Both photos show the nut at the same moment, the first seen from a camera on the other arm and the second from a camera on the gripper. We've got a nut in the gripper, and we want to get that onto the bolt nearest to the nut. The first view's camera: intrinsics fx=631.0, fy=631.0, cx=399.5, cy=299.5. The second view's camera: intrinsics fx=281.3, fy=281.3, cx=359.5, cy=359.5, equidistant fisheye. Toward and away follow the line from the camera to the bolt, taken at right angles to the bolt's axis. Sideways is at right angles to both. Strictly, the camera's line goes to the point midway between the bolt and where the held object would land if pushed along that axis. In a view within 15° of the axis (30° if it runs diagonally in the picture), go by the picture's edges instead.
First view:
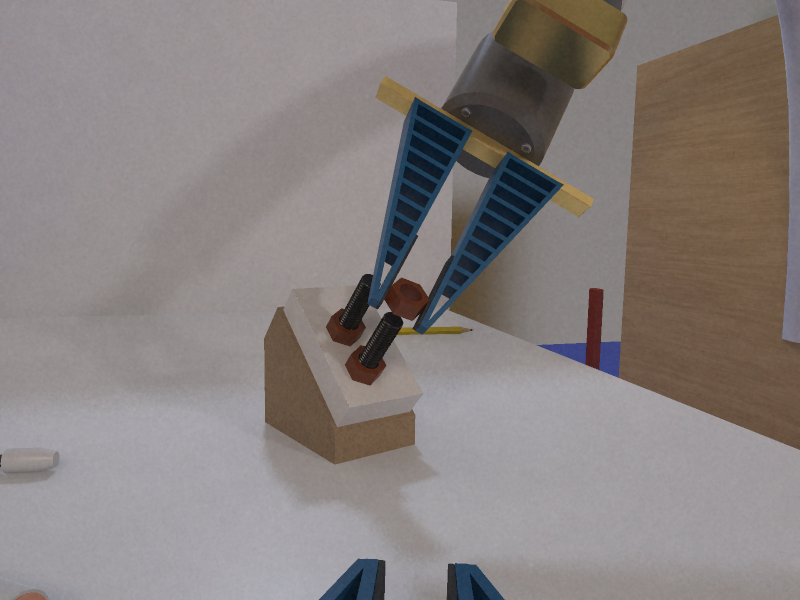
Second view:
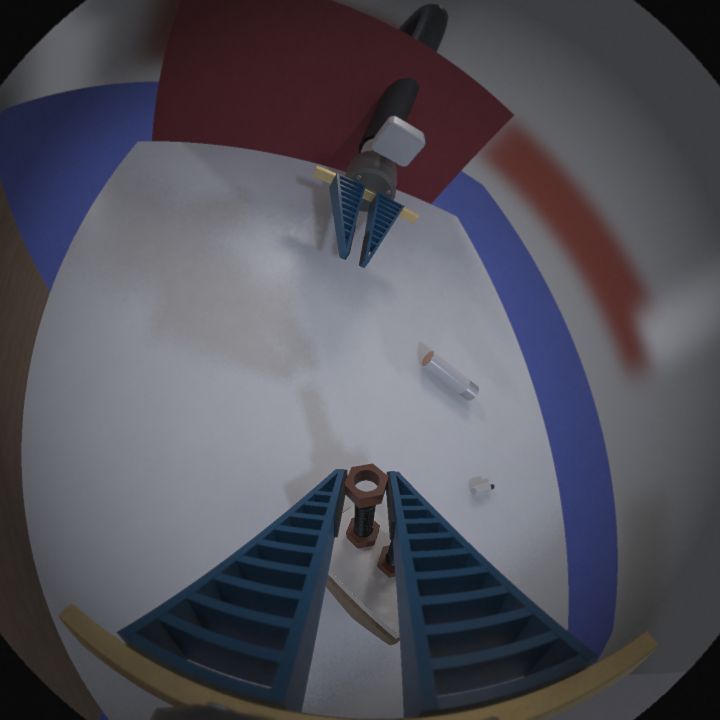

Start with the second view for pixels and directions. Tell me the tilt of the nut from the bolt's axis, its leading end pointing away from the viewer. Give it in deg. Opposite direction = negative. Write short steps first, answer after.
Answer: Leading end at (366, 490)
10 mm back along its center line: (366, 478)
If it were straight, that would be at (367, 477)
The difference has a component of 1.0 px toward the viewer
At about 1.96 px/mm, that's 1.0 / 1.96 = 0.5 mm
Its tail end leans asin(0.5 / 10) = 3° that way, so its leading end points away from the viewer
So: 3

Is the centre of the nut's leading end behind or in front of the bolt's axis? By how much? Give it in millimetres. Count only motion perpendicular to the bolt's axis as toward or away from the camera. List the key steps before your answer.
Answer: The second view: leading end at (366, 490), bolt at (365, 501)
The first view: leading end at (402, 305), bolt at (393, 319)
Let g be the gap along the axis, d the offset away from the second view's camera, and s the offset to the right in the second view
s ≈ -0.1 mm
In the second view it looks 4.7 mm out along the axis: 0.52 g + 0.86 d = 4.7
In the first view it looks 7.1 mm out along the axis: 0.77 g - 0.64 d - 0.04 s = 7.1
Solving: g = 9.2 mm, d = -0.1 mm
So: In front, 0.1 mm

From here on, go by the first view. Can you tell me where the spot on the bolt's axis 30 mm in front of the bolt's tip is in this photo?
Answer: (422, 272)

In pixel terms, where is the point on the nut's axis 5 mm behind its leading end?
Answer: (407, 298)

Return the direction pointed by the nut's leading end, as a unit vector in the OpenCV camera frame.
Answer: [-0.43, 0.69, 0.58]

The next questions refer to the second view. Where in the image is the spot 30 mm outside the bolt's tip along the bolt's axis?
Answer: (368, 460)

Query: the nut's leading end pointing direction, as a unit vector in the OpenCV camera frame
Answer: [-0.01, 0.84, 0.54]

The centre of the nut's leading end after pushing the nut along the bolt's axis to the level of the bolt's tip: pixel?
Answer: (365, 501)

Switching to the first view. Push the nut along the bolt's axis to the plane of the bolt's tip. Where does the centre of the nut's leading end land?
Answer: (394, 319)
